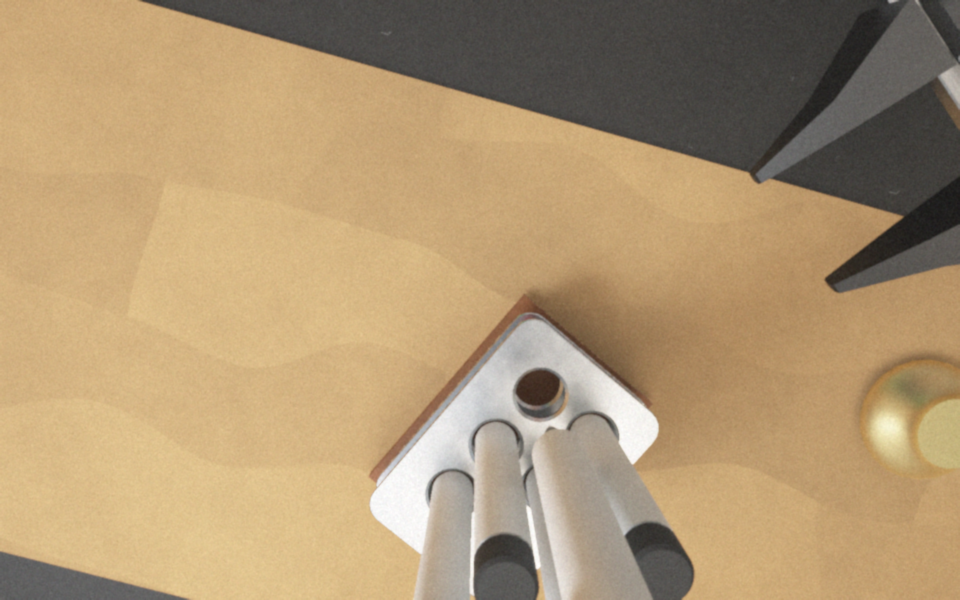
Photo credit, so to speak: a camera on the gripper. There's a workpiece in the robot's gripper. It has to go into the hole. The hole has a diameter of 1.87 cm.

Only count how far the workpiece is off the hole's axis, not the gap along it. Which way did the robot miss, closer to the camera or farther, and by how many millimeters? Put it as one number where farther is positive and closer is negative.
+3 mm
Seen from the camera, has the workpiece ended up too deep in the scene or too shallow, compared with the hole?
Too deep
